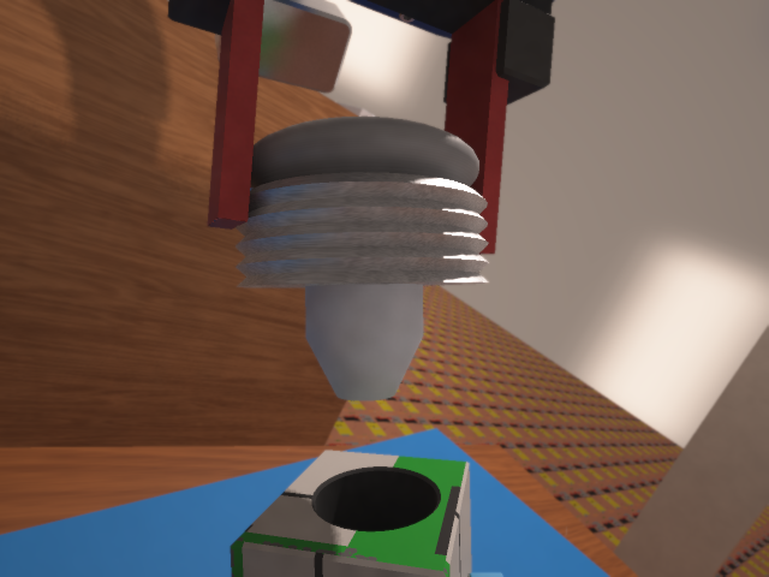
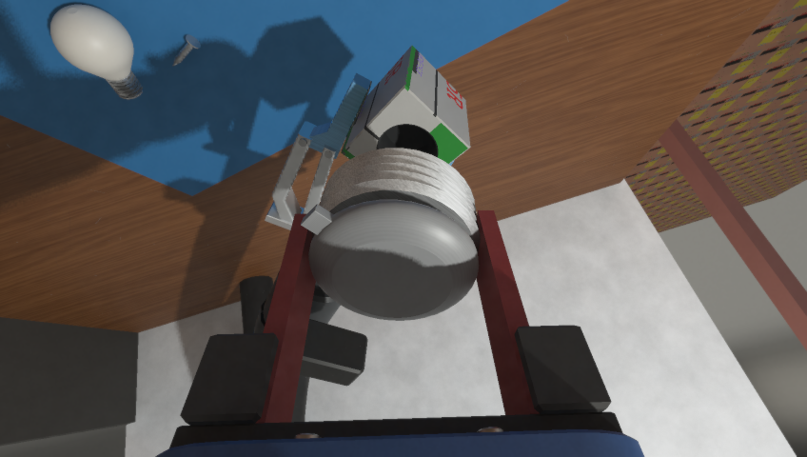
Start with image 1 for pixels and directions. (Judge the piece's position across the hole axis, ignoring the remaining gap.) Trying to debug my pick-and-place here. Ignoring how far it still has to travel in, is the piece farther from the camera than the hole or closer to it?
Farther
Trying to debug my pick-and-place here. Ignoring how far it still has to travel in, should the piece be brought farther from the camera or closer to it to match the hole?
Closer
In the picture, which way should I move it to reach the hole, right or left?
right
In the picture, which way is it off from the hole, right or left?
left
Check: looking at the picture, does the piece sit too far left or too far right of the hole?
Too far left
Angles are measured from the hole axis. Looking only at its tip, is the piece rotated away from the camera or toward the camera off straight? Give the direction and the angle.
Toward the camera, 3°
